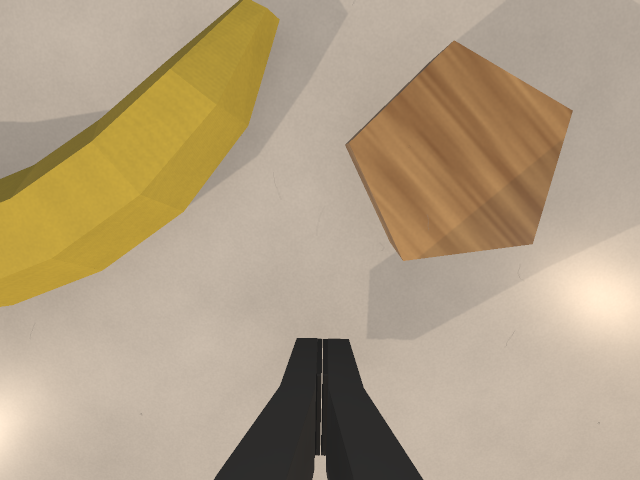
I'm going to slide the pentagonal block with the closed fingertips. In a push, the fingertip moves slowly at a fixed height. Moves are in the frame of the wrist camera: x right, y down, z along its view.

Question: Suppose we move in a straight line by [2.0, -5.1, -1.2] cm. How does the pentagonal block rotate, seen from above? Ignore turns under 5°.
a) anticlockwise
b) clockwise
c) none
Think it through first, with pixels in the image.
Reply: The push goes from [322, 374] to [402, 184].
In the image, it goes mostly up.
The center of mass is at [448, 162]. Projected to the push's height, it's at [453, 162].
The push's line passes left of the center of mass.
Pushing up, left of the center of mass, turns it clockwise.
Answer: b

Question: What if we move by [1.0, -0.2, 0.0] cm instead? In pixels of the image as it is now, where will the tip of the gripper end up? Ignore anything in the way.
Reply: [359, 365]
